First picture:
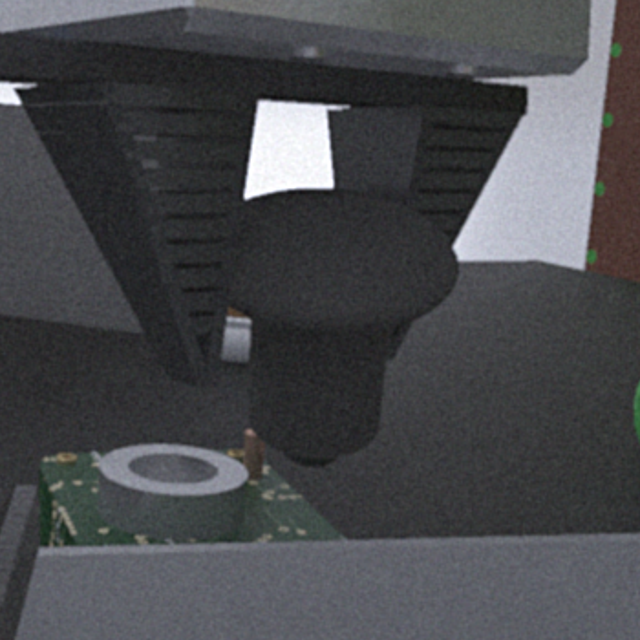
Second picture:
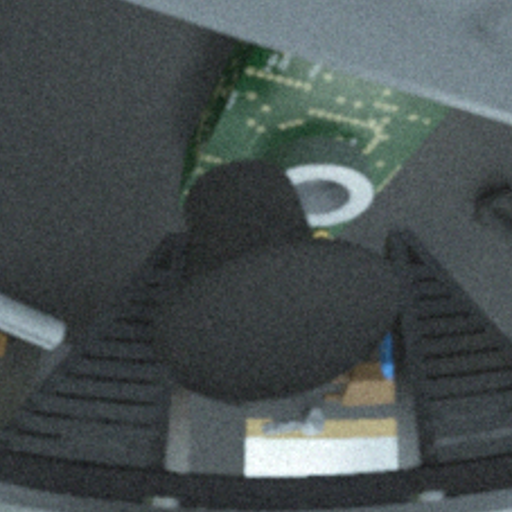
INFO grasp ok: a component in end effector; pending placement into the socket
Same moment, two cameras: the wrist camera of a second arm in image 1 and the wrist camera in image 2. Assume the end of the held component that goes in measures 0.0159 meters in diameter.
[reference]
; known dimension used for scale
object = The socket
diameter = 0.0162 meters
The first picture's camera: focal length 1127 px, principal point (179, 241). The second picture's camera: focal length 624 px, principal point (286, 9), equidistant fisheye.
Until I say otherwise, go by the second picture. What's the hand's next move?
Swing the component's rear end 14.3 degrees left and 13.3 degrees away from the camera, pivoting on its tip. Move the component 18 mm right and 15 mm away from the camera. Then push it straight in.
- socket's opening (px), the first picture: (173, 468)
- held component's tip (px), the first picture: (310, 450)
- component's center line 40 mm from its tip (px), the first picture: (324, 246)
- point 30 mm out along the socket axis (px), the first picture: (185, 301)
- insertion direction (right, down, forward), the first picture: [-0.07, 0.99, 0.13]
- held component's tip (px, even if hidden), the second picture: (232, 180)
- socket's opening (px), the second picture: (316, 198)
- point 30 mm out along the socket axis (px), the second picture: (322, 316)
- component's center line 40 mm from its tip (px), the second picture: (282, 336)
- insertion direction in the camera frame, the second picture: [-0.02, -0.64, 0.77]
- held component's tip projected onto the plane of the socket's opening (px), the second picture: (233, 160)
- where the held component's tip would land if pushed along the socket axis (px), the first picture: (308, 479)
